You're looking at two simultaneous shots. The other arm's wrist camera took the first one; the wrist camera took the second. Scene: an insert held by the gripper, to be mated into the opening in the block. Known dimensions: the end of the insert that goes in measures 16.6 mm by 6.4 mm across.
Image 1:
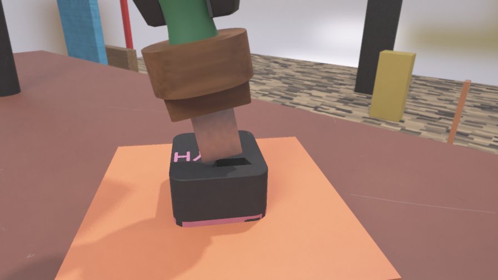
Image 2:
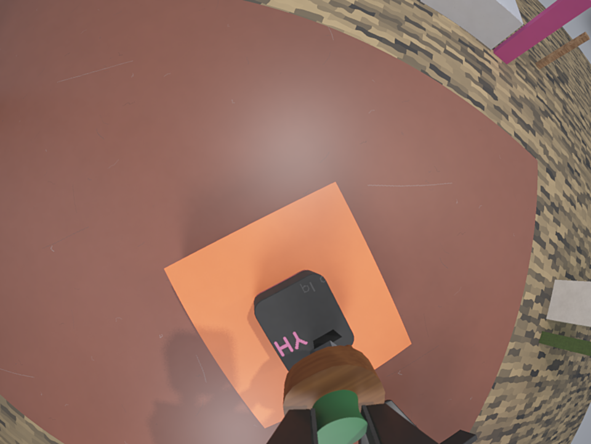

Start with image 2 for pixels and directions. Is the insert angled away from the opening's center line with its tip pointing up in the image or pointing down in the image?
up

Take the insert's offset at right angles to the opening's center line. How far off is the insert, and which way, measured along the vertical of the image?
4.0 mm toward the bottom

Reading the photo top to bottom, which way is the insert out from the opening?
Toward the bottom

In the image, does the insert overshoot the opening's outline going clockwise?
No.

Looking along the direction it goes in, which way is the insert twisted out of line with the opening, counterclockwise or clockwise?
It's twisted 5° counterclockwise out of line.
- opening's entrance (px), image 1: (231, 162)
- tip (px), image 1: (221, 155)
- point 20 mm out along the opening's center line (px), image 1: (230, 117)
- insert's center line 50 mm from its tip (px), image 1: (191, 29)
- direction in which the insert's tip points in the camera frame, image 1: [0.17, 0.89, 0.43]
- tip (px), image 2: (323, 350)
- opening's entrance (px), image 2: (325, 340)
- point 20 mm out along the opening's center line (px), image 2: (337, 353)
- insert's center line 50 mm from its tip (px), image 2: (336, 411)
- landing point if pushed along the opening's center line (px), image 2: (320, 347)
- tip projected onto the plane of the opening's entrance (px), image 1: (221, 165)
